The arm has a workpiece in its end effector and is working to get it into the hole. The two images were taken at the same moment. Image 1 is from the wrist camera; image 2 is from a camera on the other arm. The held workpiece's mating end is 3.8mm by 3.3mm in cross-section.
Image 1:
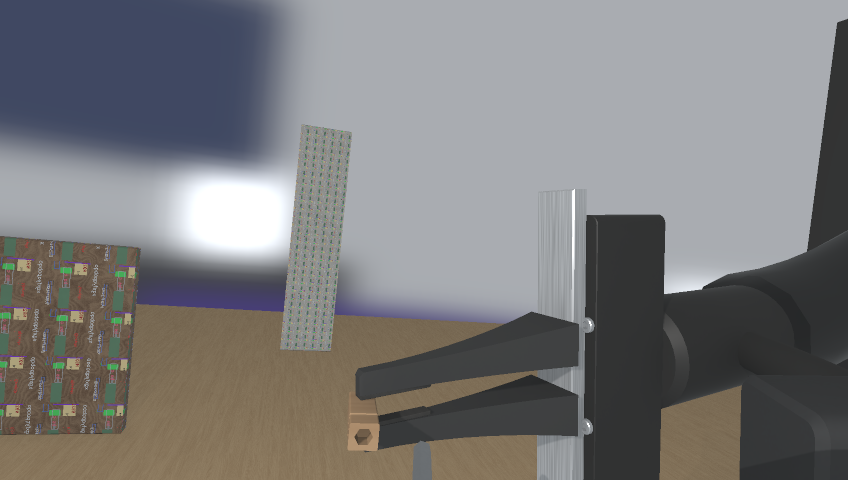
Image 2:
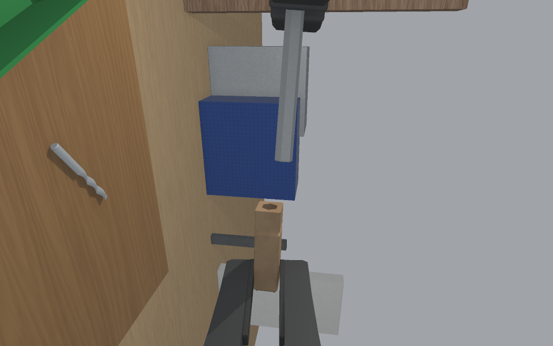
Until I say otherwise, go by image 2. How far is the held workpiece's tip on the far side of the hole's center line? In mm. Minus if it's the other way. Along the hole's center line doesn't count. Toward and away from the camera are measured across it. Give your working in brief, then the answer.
Image 2: tip at (283, 161), hole at (269, 206)
Image 1: tip at (422, 449), hole at (363, 437)
Let g be the gap along the axis, d the offset away from image 2's camera, and s the offset to the right in image 2
s ≈ 2.8 mm
In image 2 it looks 9.7 mm out along the axis: 0.93 g + 0.38 d - 0.01 s = 9.7
In image 1 it looks 12.0 mm across the axis (right is positive): -1.0 d + 0.05 s = 12.0
Solving: g = 15.3 mm, d = -11.9 mm
Final answer: -11.9
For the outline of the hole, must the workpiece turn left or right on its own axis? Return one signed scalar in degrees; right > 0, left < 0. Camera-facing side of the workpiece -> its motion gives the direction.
14
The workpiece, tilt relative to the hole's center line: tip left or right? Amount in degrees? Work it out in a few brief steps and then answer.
Tip at (283, 161)
20 mm back along its center line: (291, 64)
If it were straight, that would be at (288, 61)
The difference has a component of 3.4 px right
At about 5.01 px/mm, that's 3.4 / 5.01 = 0.7 mm
Its tail end leans asin(0.7 / 20) = 2° that way, so its tip points left
Final answer: left, 2°
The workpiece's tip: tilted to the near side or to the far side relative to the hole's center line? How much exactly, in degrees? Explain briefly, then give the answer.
If it were straight, the workpiece would be seen about 76° from end-on
It's seen about 85° from end-on
Its tail end leans 85 - 76 = 9° to the far side, so its tip points to the near side
Final answer: near side, 9°
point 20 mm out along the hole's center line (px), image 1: (366, 479)
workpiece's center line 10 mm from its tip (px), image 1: (422, 471)
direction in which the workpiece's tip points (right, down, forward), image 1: [0.00, 0.00, 1.00]
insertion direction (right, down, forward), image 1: [-0.15, -0.03, 0.99]
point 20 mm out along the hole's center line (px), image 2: (272, 130)
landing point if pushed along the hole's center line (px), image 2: (280, 227)
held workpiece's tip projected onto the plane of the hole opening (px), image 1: (412, 421)
